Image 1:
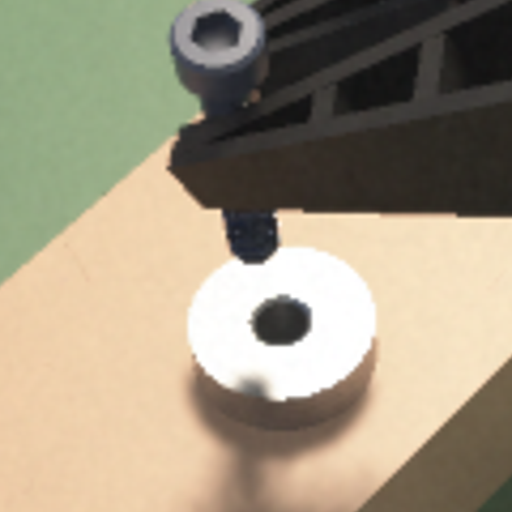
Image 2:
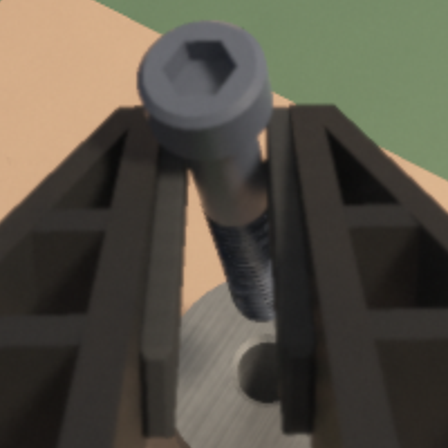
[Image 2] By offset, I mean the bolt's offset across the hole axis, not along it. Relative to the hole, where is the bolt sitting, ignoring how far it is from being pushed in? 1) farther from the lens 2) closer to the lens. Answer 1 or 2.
1

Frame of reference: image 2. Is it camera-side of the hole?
No.

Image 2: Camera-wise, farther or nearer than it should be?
Farther

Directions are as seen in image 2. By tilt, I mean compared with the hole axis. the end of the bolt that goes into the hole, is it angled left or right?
right

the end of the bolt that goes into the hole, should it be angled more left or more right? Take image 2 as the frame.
left

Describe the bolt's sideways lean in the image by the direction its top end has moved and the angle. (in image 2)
Left, 5°
